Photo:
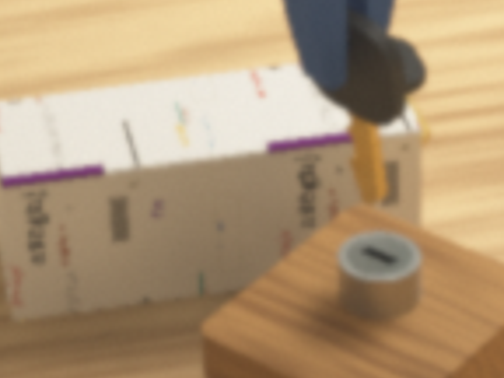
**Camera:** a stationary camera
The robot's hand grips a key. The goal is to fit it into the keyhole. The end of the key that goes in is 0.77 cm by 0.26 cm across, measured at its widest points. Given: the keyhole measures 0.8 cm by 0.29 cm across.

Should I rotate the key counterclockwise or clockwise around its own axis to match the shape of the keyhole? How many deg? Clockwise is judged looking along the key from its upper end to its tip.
Unclear from this view: probably between 9.0 degrees clockwise and 28.0 degrees counterclockwise. A closer look or another angle would help.
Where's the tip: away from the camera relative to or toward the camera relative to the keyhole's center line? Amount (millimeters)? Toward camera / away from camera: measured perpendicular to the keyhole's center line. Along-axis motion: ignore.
away, 1.2 mm
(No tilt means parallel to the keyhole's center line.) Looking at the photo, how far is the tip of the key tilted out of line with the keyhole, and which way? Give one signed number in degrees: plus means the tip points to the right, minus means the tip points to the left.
4.8°
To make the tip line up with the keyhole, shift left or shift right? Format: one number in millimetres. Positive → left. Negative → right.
-1.7
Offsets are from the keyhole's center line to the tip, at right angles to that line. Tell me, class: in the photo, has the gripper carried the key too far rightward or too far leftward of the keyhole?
It has carried it too far leftward.
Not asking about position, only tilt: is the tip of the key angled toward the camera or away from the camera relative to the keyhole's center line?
away
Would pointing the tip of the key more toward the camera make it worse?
No
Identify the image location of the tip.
(370, 200)
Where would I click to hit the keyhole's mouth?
(379, 255)
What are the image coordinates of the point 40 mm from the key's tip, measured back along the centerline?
(351, 48)
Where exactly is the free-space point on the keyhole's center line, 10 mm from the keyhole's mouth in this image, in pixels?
(378, 215)
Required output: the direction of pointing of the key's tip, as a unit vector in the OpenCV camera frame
[0.16, 0.82, 0.55]
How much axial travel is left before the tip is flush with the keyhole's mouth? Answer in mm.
13.0 mm
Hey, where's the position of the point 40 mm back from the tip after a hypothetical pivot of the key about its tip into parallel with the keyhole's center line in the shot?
(368, 33)
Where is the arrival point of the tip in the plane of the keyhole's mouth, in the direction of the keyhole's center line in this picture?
(370, 252)
